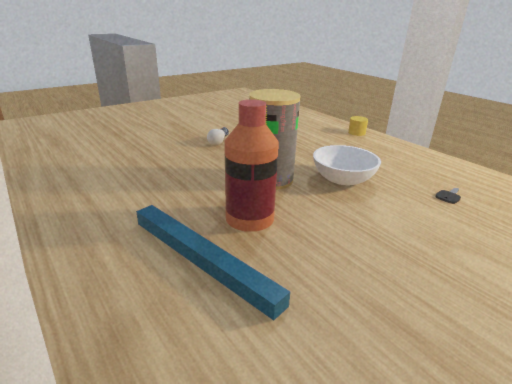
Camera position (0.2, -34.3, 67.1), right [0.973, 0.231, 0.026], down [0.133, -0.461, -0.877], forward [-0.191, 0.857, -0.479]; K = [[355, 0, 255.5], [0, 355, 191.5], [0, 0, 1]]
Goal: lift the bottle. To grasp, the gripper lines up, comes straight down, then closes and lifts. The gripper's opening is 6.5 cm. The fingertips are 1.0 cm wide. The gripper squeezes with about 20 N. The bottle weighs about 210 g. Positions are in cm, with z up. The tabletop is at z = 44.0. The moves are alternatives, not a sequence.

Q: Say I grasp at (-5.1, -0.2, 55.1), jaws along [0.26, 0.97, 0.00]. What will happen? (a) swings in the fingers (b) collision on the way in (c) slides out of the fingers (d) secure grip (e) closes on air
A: e

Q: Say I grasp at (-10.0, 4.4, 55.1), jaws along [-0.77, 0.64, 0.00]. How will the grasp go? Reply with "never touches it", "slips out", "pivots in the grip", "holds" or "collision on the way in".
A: collision on the way in

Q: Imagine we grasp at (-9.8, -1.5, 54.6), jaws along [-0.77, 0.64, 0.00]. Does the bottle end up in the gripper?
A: No.

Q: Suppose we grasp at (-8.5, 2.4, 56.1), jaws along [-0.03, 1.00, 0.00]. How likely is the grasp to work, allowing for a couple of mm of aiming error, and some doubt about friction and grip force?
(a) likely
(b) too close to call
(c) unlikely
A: b

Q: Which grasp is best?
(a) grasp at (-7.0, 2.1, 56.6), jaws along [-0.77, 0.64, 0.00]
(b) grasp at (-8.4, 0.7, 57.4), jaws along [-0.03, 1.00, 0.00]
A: (b)

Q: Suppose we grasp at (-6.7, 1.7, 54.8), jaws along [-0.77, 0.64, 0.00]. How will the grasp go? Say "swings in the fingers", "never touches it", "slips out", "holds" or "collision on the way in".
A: slips out

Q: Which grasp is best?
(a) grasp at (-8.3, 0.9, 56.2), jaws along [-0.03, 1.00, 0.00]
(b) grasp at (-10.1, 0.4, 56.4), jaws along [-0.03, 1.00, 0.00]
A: (a)
